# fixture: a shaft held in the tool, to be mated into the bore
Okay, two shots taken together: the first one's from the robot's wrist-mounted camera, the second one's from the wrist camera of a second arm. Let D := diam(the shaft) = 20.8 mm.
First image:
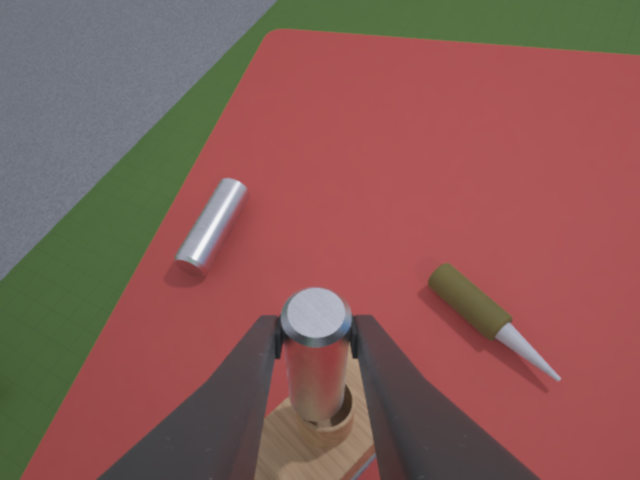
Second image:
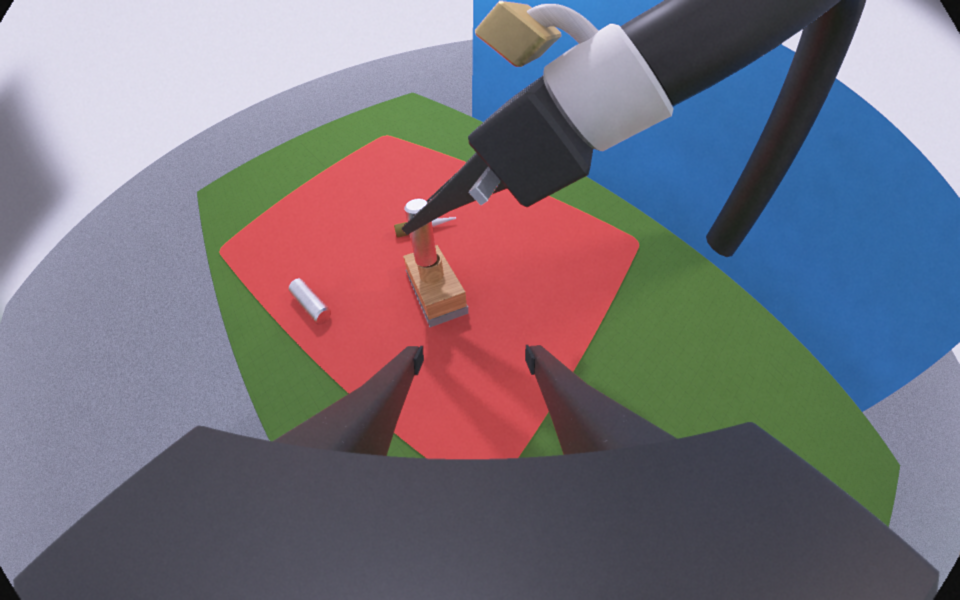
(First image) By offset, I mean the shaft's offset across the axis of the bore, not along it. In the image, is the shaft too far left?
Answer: Yes
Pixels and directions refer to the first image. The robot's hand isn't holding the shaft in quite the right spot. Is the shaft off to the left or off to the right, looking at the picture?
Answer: It's off to the left.
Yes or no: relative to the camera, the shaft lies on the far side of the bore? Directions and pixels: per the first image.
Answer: Yes
